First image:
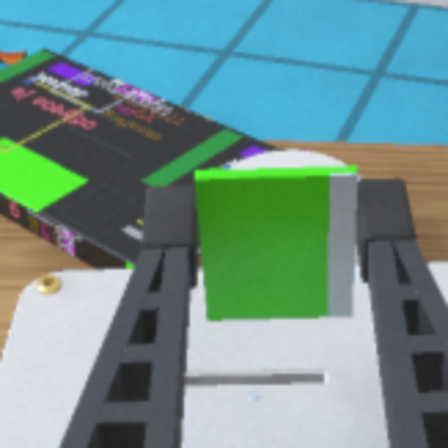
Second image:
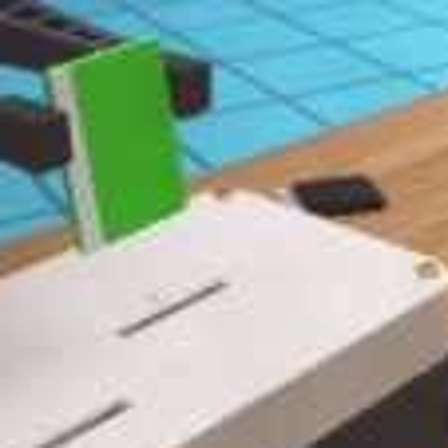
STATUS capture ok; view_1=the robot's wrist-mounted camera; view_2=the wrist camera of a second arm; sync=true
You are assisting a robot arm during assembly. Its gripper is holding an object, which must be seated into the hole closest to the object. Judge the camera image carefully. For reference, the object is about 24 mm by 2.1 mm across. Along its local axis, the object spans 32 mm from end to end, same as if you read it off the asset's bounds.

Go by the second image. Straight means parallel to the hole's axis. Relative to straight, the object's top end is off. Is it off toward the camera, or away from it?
away
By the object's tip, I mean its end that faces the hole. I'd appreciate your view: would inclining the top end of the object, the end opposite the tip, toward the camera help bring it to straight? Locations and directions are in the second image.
Yes
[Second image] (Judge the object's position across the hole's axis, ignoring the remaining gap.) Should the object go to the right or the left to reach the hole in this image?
The right
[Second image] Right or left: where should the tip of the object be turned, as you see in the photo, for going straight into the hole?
left
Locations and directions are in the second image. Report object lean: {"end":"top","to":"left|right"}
{"end":"top","to":"left"}
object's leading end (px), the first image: (279,315)
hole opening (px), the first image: (253,376)
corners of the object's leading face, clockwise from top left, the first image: (207,312), (351,308), (352,317), (207,322)
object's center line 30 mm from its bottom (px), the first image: (276,181)
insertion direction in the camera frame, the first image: [0.03, 0.84, 0.54]
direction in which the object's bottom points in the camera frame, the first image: [0.02, 0.75, 0.66]
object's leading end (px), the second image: (135,230)
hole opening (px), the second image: (172,306)
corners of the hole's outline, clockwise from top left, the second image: (116,330), (216,280), (225,284), (125,335)
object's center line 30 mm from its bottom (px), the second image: (104,64)
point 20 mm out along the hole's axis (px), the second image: (165,206)
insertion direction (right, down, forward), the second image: [0.06, 0.91, 0.40]
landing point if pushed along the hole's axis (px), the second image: (142,311)
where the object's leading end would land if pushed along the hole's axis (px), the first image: (282,387)
